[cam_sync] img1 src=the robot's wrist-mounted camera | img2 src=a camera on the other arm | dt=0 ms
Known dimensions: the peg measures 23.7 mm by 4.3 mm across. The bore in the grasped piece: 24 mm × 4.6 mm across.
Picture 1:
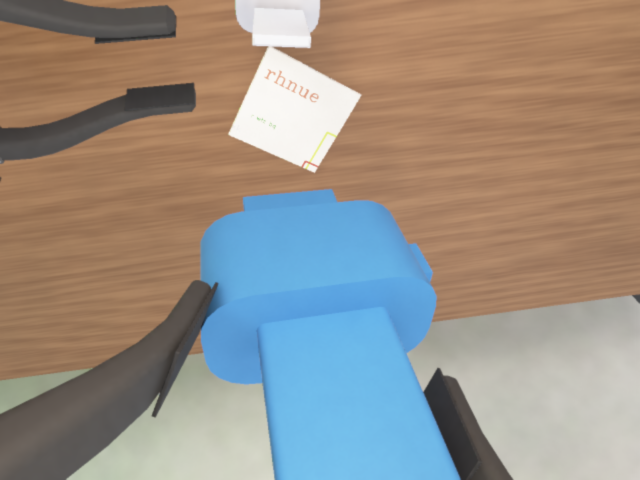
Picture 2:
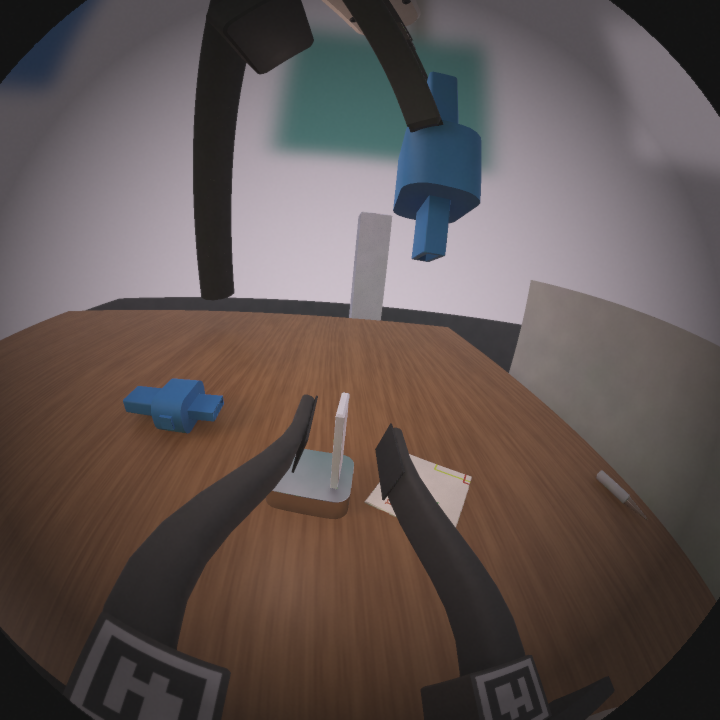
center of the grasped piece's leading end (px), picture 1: (288, 204)
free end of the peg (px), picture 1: (281, 41)
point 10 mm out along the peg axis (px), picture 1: (282, 48)
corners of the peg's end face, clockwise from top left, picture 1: (253, 36), (310, 38), (309, 47), (253, 45)
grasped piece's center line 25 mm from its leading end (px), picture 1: (302, 255)
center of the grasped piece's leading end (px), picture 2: (426, 257)
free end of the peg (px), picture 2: (343, 402)
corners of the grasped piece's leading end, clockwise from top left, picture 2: (411, 259), (423, 252), (445, 256), (428, 262)
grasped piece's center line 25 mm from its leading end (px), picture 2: (432, 203)
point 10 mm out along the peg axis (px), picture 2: (344, 385)
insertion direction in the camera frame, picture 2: [-0.09, 0.93, 0.36]
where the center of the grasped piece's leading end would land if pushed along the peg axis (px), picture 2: (401, 409)
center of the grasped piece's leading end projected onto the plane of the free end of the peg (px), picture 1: (281, 111)

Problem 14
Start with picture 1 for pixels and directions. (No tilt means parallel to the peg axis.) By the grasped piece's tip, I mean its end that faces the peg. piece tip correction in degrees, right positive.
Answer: 6

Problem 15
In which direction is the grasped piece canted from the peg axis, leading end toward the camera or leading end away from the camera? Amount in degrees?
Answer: 2 deg toward

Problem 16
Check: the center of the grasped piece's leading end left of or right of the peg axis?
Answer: left

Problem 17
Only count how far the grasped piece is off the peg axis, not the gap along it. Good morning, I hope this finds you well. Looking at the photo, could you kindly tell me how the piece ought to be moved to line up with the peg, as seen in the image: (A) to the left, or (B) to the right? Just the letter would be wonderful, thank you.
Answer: B

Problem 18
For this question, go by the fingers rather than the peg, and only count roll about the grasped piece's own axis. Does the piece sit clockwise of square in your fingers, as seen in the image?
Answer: No

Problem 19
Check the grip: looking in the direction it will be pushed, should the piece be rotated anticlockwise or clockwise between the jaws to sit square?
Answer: It should be rotated clockwise between the jaws.

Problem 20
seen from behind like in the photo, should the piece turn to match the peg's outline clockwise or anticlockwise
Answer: clockwise

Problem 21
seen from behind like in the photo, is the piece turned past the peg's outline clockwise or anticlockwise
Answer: anticlockwise

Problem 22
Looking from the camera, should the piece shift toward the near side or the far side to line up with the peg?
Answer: Near side
